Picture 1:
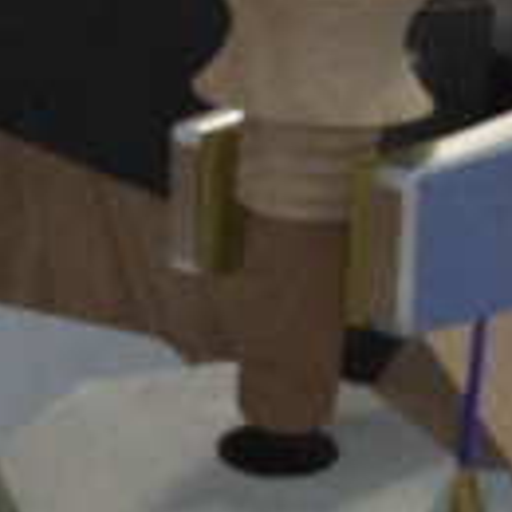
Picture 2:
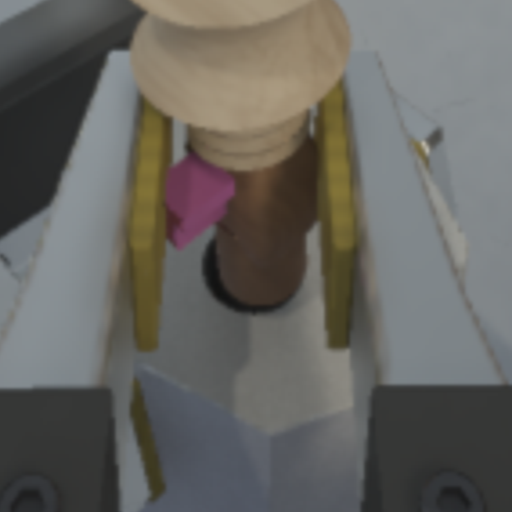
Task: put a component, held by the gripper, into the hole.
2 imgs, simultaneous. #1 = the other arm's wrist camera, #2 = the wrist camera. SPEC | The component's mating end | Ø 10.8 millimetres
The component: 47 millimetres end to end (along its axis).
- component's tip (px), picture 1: (285, 408)
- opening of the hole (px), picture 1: (277, 448)
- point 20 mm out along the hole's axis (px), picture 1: (283, 264)
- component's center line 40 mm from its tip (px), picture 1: (317, 39)
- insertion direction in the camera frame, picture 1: [-0.03, 0.99, 0.16]
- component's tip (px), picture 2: (263, 265)
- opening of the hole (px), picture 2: (253, 263)
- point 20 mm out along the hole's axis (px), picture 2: (255, 147)
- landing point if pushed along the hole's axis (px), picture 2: (263, 283)
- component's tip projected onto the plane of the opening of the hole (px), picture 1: (284, 436)
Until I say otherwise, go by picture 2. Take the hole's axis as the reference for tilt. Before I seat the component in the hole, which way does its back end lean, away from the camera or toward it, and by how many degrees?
Away from the camera, by 1.6 degrees.
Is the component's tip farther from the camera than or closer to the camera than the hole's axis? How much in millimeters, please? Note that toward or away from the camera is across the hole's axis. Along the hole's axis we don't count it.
closer, 2.5 mm
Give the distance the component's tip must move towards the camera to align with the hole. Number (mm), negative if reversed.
-2.5
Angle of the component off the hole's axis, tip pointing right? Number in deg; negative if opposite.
4.9
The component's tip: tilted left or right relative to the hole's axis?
right
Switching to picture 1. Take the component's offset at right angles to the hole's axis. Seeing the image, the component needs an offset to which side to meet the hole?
The left
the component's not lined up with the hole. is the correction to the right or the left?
to the left
